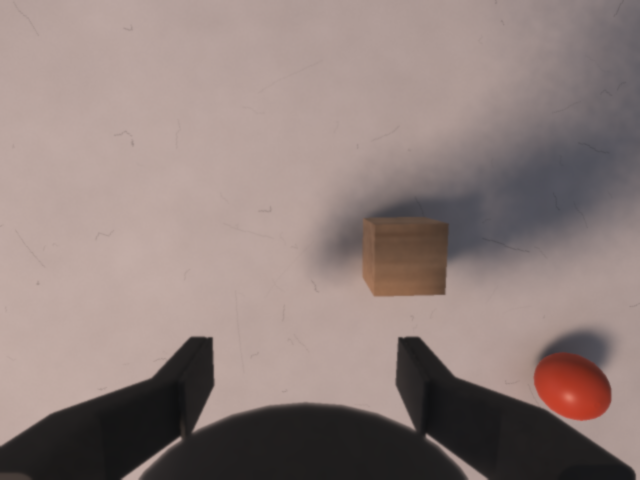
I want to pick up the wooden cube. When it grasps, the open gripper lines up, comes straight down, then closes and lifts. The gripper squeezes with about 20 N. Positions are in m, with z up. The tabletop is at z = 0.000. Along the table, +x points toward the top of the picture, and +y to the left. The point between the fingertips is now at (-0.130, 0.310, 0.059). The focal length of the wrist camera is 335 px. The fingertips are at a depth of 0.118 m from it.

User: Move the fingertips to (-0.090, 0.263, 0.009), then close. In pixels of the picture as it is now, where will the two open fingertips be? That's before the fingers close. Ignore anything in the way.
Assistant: (339, 227) and (469, 229)

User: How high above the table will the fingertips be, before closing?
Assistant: 0.009 m

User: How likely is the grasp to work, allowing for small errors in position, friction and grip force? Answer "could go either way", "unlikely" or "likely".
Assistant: likely

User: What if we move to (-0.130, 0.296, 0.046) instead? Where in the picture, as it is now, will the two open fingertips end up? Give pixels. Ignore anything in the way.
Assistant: (261, 342) and (423, 342)

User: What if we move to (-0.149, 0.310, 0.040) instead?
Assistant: (229, 378) and (382, 377)

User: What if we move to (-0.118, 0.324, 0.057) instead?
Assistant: (172, 324) and (357, 325)

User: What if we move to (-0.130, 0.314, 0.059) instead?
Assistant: (204, 361) and (387, 360)

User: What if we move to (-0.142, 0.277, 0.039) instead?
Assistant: (310, 360) and (462, 360)

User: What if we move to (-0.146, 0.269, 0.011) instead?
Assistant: (325, 339) and (451, 339)

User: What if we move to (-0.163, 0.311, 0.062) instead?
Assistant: (215, 450) and (394, 448)
